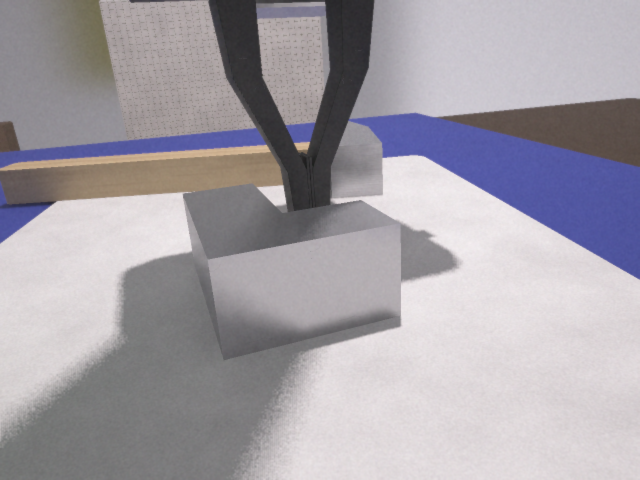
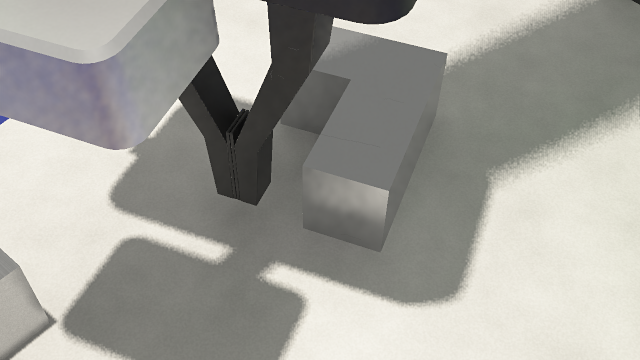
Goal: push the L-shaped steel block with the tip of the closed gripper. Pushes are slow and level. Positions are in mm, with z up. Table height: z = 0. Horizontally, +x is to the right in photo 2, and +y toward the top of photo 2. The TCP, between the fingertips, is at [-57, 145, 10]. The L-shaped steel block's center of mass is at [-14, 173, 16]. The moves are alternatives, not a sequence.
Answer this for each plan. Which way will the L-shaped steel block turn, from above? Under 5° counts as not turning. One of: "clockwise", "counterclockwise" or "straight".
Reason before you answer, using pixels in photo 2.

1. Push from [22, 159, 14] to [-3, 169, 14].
Center of mass: [362, 120]
Path: [462, 152] to [390, 133]
The line of the push goes through the center of mass.
That leaves almost no lever to turn it.
Answer: straight

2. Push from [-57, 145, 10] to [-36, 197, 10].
Center of mass: [362, 120]
Path: [244, 187] to [304, 92]
Looking along the push, its line passes 30 mm left of the center of mass.
Pushing on the left turns it clockwise.
Answer: clockwise

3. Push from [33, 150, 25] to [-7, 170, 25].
Center of mass: [362, 120]
Path: [501, 149] to [382, 109]
The line of the push goes through the center of mass.
That leaves almost no lever to turn it.
Answer: straight
